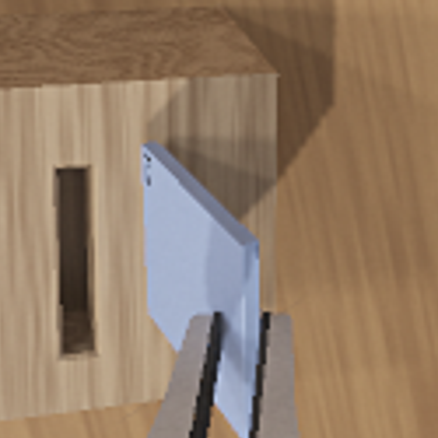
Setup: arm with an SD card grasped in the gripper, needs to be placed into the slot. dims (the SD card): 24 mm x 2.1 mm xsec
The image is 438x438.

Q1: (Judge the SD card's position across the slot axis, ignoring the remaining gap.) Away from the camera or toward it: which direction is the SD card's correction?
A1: Away from the camera.
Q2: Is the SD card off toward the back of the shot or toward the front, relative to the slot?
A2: Toward the front
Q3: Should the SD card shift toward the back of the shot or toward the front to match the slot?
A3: Toward the back
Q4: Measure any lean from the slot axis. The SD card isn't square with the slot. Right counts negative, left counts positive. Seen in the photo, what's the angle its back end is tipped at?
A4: -11°
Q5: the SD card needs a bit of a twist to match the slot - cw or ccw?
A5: cw
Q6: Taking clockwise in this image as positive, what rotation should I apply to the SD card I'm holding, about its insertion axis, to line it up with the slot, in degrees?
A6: +2°
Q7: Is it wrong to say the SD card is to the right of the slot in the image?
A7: No
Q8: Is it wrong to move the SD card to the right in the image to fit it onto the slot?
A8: Yes
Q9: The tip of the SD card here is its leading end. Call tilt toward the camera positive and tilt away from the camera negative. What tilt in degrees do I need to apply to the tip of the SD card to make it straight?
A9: -4°
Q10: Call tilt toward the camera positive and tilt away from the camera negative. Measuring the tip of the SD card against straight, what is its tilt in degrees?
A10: +4°
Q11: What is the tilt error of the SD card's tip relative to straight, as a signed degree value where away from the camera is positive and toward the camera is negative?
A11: -4°
